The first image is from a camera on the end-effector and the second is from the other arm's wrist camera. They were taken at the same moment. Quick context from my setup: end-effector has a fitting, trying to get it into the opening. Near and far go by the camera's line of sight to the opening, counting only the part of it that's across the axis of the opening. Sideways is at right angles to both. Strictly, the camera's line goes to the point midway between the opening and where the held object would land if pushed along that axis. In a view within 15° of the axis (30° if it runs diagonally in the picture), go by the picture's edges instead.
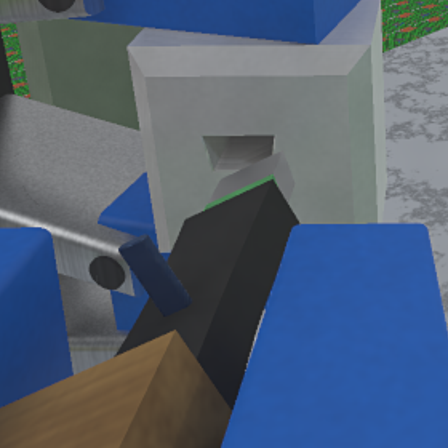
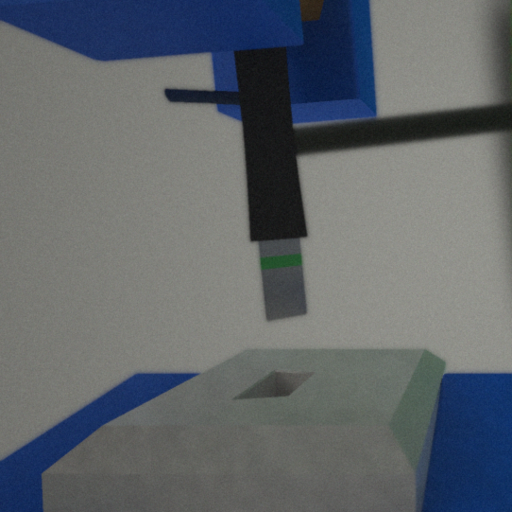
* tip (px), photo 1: (261, 178)
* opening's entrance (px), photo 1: (239, 153)
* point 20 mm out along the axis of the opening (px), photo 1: (177, 291)
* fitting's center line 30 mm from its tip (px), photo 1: (146, 436)
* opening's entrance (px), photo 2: (278, 383)
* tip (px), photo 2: (286, 313)
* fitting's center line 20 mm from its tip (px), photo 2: (265, 111)
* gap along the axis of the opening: 6 mm
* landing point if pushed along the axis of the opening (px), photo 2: (287, 370)
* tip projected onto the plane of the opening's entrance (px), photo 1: (274, 146)

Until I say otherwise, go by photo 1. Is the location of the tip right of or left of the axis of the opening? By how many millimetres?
right, 3 mm

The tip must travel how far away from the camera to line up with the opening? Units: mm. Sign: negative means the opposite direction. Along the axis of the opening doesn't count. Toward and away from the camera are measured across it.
2

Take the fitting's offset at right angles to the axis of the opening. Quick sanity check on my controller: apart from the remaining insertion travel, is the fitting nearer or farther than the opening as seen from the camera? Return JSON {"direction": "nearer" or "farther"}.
{"direction": "nearer"}

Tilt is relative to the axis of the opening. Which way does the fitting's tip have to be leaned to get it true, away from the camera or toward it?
Toward

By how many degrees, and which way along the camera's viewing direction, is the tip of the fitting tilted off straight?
4° away from the camera

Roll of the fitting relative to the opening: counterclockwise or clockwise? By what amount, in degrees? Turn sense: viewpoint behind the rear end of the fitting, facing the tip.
counterclockwise, 26°

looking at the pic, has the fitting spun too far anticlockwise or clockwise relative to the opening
anticlockwise

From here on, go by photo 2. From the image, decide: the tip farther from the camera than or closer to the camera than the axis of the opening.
farther

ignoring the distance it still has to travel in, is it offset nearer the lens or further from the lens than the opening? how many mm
further from the lens, 4 mm
